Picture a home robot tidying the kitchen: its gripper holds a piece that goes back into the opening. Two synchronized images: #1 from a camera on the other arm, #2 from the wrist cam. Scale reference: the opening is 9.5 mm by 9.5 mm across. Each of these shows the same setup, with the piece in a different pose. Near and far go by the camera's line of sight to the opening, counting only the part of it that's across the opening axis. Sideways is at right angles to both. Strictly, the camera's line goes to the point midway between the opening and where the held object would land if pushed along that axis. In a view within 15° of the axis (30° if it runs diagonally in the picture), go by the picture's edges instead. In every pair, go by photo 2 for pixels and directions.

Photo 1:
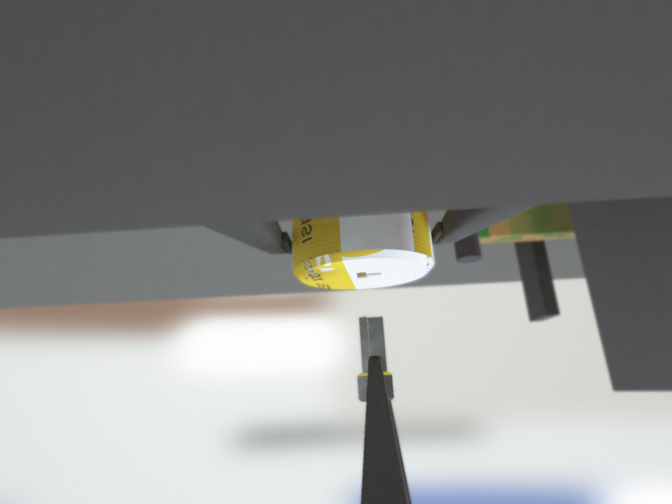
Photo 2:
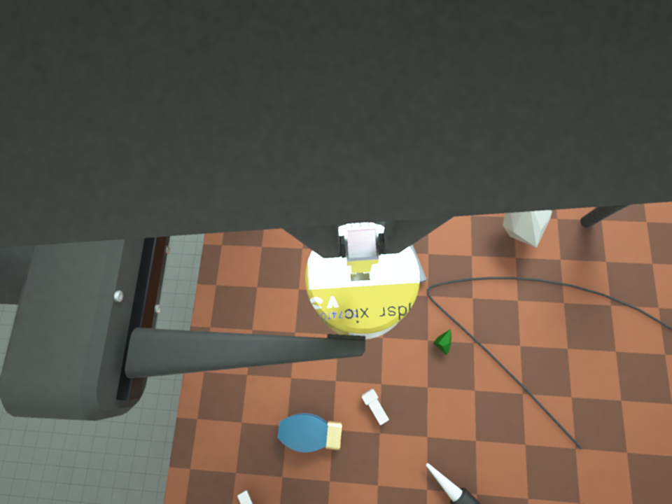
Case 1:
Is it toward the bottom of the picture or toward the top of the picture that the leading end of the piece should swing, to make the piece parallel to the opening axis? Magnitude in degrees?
0°

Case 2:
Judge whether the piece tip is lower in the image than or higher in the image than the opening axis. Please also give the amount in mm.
0.0 mm

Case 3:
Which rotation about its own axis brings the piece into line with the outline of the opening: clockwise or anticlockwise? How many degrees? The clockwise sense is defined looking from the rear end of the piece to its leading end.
0°

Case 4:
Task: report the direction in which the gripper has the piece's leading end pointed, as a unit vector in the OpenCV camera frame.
[0.04, 0.27, 0.96]

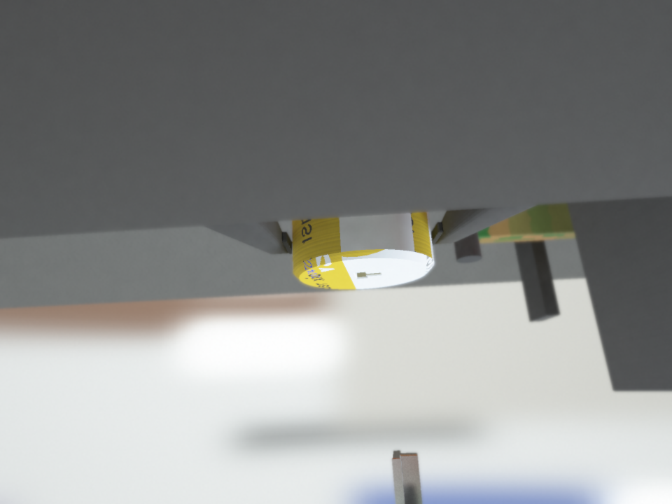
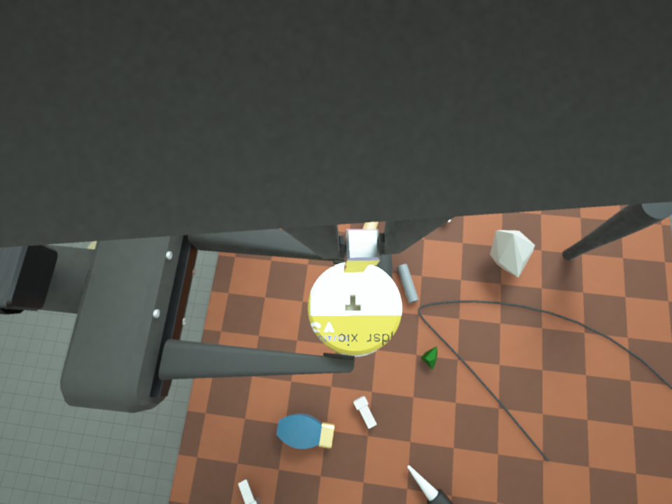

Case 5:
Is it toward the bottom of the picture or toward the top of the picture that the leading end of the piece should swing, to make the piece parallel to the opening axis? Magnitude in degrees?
0°

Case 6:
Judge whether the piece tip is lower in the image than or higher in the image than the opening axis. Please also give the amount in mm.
8.1 mm higher

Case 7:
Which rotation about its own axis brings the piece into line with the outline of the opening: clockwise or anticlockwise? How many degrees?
2° clockwise

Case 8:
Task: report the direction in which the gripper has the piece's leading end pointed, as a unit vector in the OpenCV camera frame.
[-0.09, 0.27, 0.96]

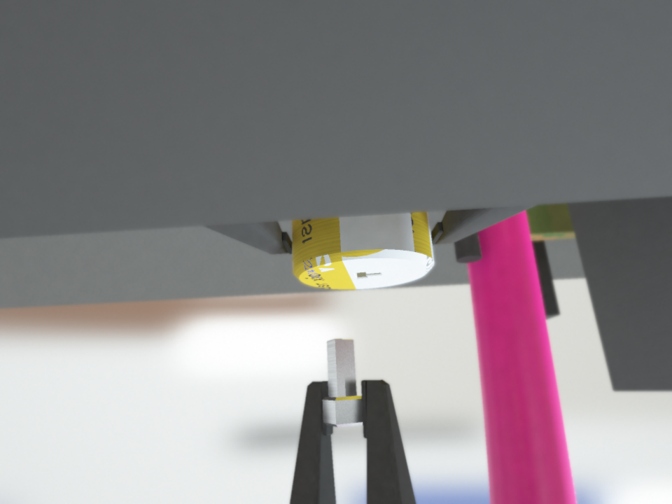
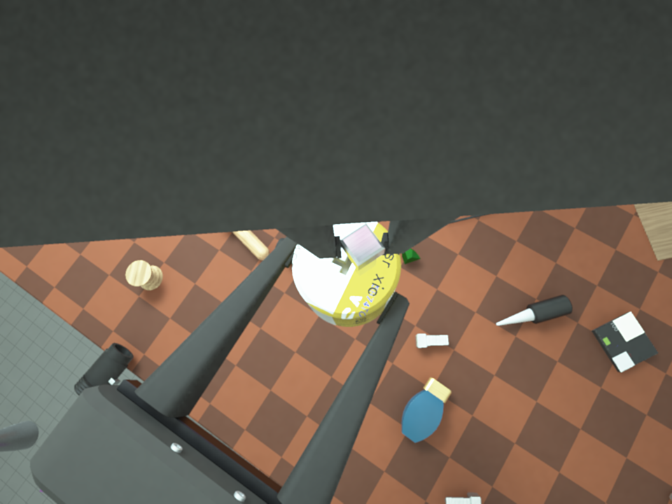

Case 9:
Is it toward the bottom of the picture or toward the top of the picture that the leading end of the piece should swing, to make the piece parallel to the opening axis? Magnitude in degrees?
0°

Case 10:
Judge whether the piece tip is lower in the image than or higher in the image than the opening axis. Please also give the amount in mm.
6.3 mm lower

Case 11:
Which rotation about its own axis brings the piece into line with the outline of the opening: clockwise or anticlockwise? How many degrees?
30° anticlockwise

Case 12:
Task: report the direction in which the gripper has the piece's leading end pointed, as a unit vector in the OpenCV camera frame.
[0.05, 0.27, 0.96]

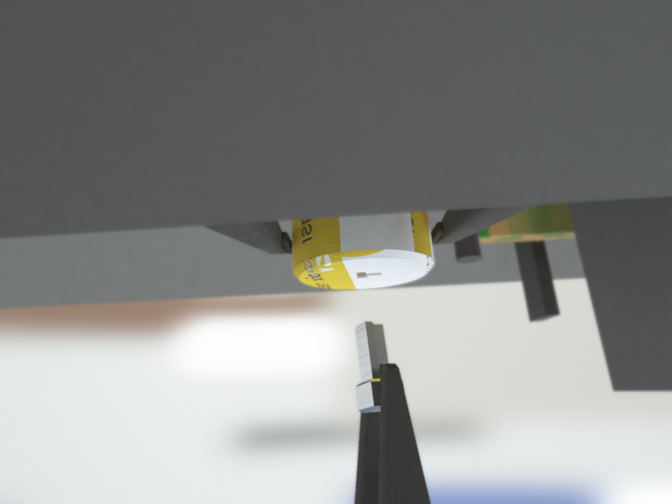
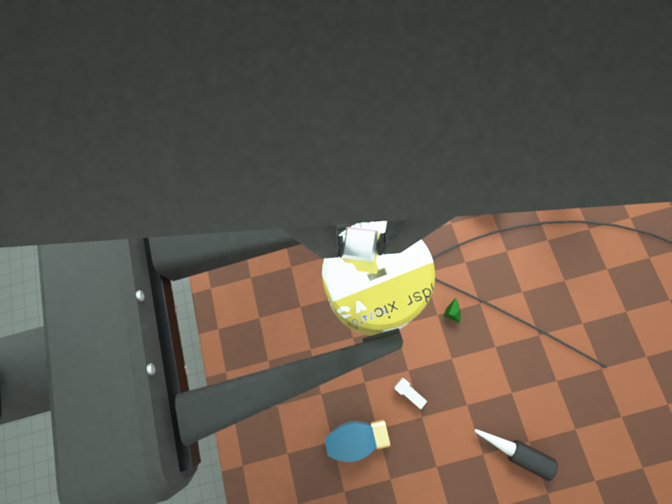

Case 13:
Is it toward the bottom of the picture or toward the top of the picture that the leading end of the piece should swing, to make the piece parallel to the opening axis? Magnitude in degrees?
1° up

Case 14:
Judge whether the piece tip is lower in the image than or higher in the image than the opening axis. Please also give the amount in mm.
1.8 mm lower

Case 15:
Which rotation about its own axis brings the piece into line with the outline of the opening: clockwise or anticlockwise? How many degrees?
31° anticlockwise

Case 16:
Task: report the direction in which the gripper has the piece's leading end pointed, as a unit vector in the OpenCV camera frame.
[0.19, 0.28, 0.94]

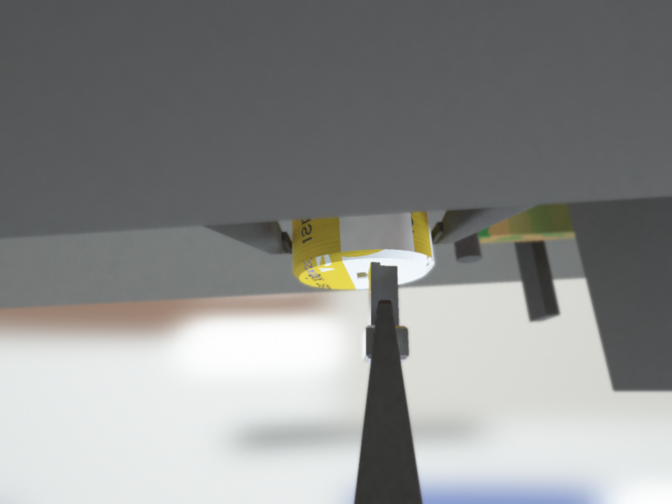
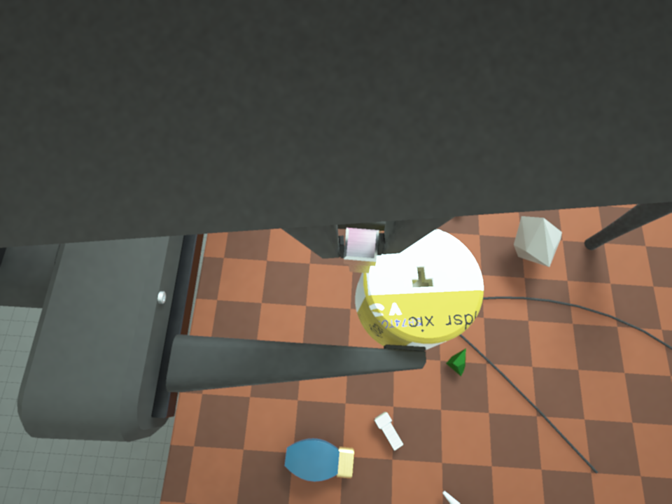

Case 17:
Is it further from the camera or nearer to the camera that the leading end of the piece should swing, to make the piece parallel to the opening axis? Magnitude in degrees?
6° nearer

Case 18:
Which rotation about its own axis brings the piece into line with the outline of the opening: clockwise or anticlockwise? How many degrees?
9° anticlockwise

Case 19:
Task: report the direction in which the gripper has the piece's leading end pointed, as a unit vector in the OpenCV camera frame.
[0.04, 0.27, 0.96]

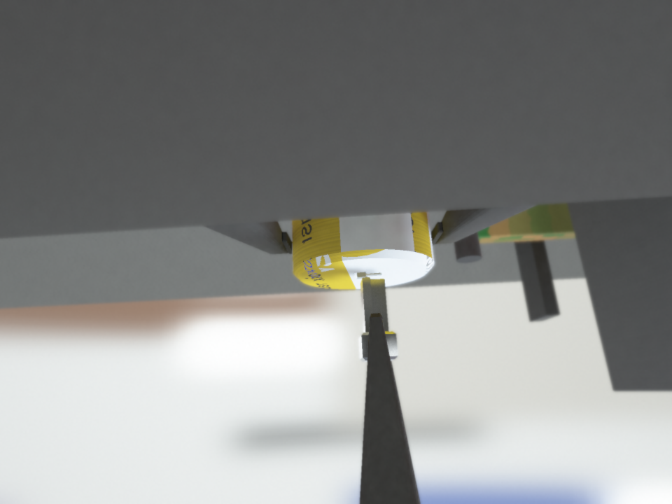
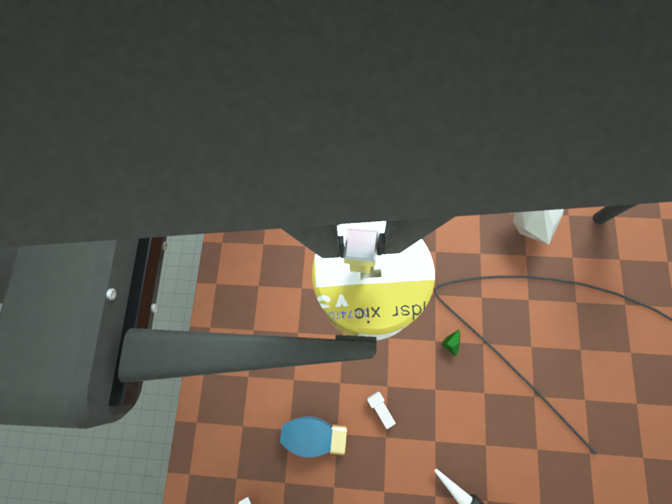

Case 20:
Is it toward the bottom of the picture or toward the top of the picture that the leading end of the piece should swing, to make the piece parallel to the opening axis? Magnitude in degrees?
0°

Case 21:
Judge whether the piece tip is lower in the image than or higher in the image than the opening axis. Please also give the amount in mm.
1.5 mm higher

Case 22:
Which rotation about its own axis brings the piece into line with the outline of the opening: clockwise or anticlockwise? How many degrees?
10° anticlockwise

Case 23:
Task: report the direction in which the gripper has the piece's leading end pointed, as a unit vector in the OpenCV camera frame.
[0.05, 0.26, 0.96]
